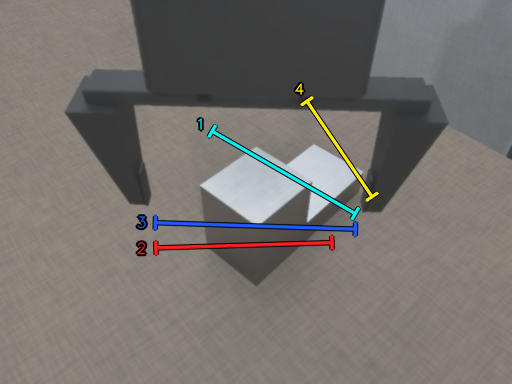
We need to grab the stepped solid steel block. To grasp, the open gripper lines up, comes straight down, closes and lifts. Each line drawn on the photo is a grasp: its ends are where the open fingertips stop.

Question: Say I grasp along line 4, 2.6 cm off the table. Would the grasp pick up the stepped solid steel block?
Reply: No.
